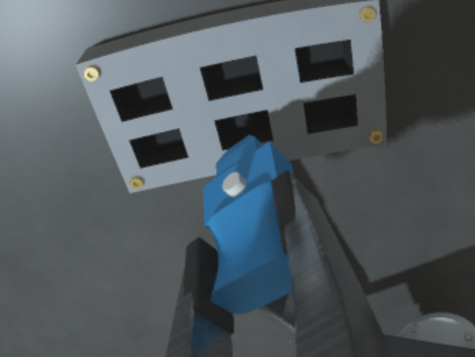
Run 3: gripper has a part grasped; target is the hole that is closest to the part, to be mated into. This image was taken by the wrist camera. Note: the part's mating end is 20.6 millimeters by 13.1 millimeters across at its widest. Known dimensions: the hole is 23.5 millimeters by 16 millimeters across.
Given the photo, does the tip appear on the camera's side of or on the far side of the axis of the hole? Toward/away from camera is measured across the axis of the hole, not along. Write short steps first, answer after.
Tip at (243, 149), hole at (244, 130)
Gap along the axis ≈ 8.4 mm
Pushed straight in, it lands at (242, 139)
Its miss has a component of 8.7 px away from the camera
Scale that way ≈ 1.95 px/mm
Offset = 8.7 / 1.95 = 4.5 mm
Answer: far side

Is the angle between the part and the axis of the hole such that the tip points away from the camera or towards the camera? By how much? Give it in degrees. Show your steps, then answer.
Tip at (243, 149)
50 mm back along its center line: (254, 235)
If it were straight, that would be at (252, 225)
The difference has a component of 9.9 px away from the camera
At about 2.15 px/mm, that's 9.9 / 2.15 = 4.6 mm
Its back end leans asin(4.6 / 50) = 5° that way, so its tip points towards the camera
Answer: towards, 5°

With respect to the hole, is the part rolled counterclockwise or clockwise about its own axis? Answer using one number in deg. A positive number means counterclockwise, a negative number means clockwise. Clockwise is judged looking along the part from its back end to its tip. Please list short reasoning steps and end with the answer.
Across its tip, its midline runs from (231, 157) to (255, 141)
Matched to the hole, that would run from (228, 152) to (258, 146)
So it's rolled about 28° counterclockwise
Answer: +28
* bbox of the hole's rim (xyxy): [213, 109, 273, 150]
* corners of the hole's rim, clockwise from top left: (213, 120), (267, 109), (273, 140), (222, 150)
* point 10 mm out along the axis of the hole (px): (245, 142)
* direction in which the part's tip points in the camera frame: [-0.03, -0.75, 0.66]
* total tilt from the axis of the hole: 5°
